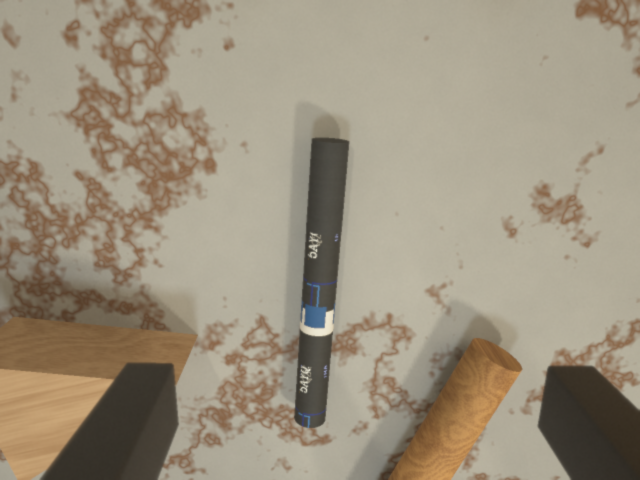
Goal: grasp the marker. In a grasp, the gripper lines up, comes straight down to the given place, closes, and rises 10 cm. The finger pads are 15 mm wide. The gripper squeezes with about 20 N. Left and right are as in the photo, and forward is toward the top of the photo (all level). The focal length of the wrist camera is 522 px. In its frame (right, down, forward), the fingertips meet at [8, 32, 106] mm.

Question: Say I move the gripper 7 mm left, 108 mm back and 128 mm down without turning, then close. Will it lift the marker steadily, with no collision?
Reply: No

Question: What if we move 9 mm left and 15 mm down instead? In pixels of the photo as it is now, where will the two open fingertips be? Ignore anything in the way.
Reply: [151, 356] and [474, 358]
